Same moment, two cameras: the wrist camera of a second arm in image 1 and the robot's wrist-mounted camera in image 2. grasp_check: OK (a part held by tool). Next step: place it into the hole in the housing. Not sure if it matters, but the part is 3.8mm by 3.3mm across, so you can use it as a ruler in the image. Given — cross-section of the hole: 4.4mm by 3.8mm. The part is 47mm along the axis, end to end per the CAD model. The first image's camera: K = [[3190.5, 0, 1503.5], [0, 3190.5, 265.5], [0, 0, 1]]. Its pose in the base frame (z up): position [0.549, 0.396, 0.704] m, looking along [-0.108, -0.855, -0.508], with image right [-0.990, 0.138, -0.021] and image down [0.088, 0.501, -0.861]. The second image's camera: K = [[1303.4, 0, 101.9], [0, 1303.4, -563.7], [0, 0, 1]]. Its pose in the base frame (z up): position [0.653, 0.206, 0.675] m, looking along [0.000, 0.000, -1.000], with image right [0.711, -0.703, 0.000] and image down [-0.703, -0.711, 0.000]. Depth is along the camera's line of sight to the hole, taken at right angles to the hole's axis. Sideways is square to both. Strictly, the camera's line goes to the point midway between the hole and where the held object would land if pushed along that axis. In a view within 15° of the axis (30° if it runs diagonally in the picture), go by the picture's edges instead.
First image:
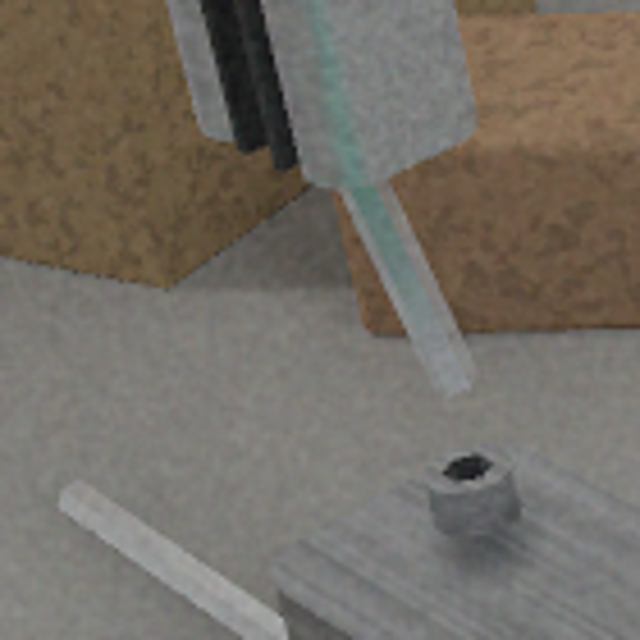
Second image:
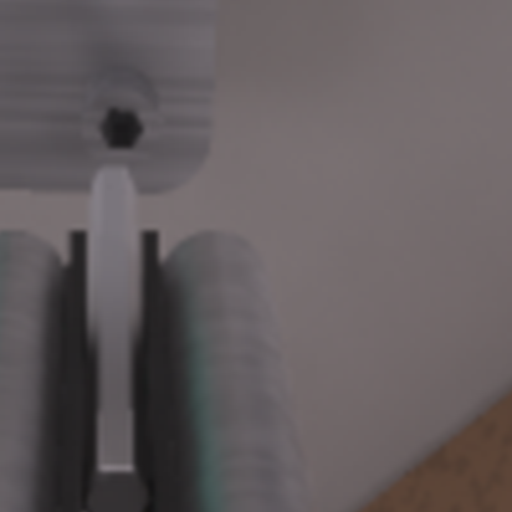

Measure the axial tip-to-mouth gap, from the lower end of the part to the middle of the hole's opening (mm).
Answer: 8.8
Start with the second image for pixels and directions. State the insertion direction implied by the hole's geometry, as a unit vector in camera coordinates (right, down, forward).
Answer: [0.00, 0.00, 1.00]
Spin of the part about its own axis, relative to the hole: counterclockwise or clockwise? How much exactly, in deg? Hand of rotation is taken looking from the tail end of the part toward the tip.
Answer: Can't tell exactly from this view: somewhere between 16 degrees clockwise and 14 degrees counterclockwise. I'd look again from closer, or from another side.
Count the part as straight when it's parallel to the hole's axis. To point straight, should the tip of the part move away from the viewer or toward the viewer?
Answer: toward
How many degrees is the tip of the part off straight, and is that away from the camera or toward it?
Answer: 12°, away from the camera
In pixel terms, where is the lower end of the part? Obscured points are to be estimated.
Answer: [113, 185]
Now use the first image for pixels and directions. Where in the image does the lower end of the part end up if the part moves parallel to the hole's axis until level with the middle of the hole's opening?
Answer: [477, 470]
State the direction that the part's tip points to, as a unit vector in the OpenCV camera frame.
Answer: [0.14, 0.76, 0.64]
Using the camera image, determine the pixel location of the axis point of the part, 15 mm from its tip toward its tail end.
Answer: [393, 247]
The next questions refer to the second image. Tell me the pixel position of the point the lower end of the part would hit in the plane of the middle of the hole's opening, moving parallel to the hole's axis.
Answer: [112, 132]
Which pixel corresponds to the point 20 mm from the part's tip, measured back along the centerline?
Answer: [113, 284]
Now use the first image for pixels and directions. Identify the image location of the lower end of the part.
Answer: [457, 383]
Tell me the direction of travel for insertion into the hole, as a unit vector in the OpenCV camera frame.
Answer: [0.02, 0.86, 0.51]
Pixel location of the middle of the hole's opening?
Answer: [467, 468]
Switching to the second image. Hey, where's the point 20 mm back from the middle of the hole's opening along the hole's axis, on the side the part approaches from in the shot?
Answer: [125, 263]
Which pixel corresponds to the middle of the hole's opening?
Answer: [121, 128]
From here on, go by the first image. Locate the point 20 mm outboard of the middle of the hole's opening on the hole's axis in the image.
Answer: [422, 267]
